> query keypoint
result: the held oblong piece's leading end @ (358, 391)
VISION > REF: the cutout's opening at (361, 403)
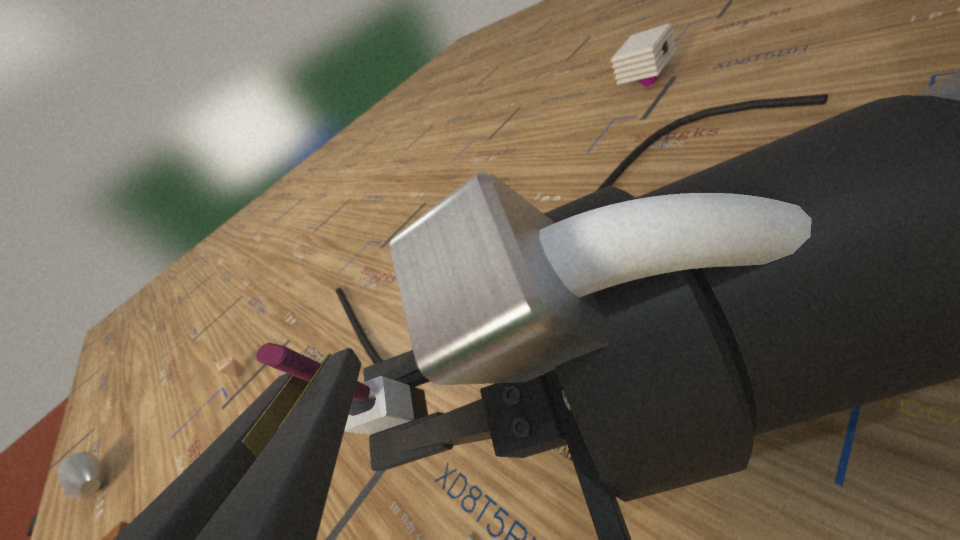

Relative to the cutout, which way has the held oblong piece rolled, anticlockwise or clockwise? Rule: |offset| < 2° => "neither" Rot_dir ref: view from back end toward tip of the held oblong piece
Clockwise
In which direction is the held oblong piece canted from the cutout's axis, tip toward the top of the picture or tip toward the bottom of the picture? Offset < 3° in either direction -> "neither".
Down
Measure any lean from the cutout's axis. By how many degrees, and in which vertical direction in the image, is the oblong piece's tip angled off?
6° down
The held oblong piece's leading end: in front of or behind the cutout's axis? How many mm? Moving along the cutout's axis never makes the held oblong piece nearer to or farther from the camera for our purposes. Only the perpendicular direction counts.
Behind, 0.2 mm
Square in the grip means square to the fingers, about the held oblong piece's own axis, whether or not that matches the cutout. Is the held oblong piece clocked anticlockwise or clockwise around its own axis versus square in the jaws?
Clockwise
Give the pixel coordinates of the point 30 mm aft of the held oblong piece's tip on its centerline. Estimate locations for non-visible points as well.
(277, 356)
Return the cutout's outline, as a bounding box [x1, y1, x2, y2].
[346, 390, 375, 415]
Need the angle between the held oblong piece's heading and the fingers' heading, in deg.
57°
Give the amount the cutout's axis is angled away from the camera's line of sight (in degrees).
38°
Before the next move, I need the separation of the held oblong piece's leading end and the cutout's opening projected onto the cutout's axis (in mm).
2.4 mm
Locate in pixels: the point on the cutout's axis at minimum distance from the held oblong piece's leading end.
(355, 402)
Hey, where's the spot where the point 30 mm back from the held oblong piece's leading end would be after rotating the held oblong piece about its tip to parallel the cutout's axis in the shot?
(272, 370)
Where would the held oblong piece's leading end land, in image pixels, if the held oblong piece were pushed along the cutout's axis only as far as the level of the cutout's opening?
(363, 393)
